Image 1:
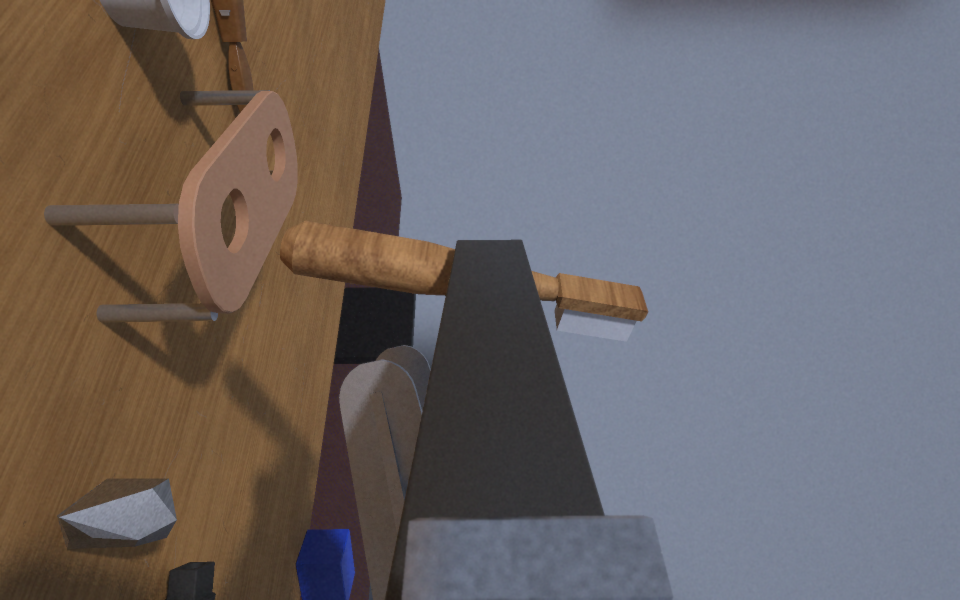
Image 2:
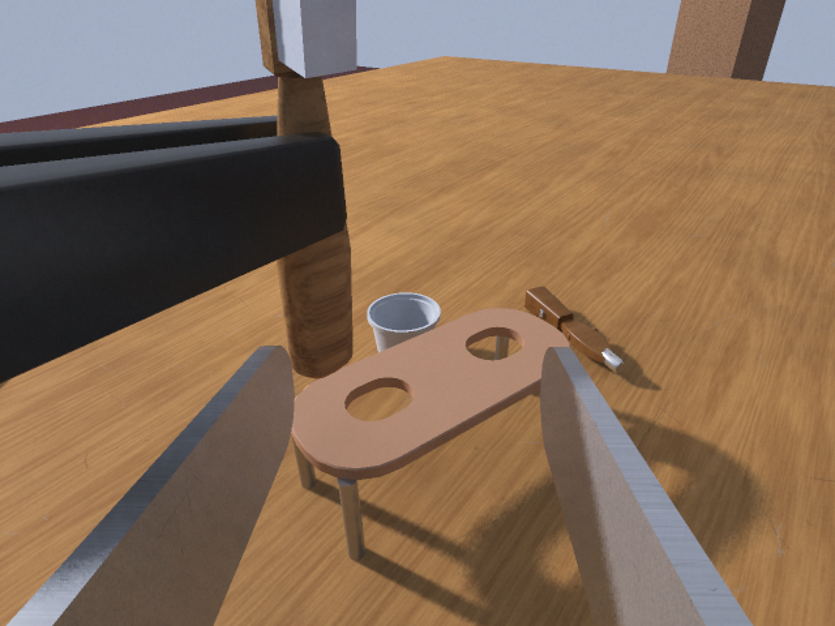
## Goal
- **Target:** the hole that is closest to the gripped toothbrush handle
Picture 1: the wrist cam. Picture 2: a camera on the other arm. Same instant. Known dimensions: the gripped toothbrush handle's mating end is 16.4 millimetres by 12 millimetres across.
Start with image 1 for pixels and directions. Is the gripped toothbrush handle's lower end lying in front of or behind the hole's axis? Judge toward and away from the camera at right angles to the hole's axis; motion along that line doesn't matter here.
in front
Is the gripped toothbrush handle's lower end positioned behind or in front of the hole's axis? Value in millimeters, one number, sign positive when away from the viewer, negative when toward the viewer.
-14
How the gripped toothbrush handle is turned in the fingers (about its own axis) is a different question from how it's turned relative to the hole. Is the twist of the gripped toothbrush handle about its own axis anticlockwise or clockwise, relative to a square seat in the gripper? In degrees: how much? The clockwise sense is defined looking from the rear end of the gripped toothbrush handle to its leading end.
0 degrees
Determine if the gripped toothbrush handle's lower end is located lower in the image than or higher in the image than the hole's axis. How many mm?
lower, 7 mm
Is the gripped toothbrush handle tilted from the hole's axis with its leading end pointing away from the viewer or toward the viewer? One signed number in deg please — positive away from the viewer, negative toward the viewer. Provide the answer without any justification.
-4
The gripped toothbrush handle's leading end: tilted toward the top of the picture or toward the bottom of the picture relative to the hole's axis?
up
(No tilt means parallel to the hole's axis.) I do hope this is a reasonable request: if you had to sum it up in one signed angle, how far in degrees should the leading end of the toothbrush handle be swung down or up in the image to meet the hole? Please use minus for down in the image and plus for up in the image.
-11°
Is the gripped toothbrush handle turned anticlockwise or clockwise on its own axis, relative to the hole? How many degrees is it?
anticlockwise, 1 degree
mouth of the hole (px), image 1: (235, 220)
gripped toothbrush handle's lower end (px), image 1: (285, 244)
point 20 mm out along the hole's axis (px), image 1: (304, 219)
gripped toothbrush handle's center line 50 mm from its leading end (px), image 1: (468, 275)
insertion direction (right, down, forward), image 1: [-1.00, 0.01, -0.01]
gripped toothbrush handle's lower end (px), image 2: (323, 366)
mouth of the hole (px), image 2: (379, 398)
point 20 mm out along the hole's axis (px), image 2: (375, 342)
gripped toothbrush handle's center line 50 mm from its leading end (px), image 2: (309, 199)
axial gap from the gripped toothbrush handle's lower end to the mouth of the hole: 18 mm
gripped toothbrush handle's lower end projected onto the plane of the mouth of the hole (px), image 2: (330, 418)
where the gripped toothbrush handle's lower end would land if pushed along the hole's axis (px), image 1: (216, 245)
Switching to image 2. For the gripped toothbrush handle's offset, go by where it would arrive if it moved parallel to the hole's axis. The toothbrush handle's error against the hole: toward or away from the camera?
Toward
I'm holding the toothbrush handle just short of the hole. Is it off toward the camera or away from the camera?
It's off toward the camera.
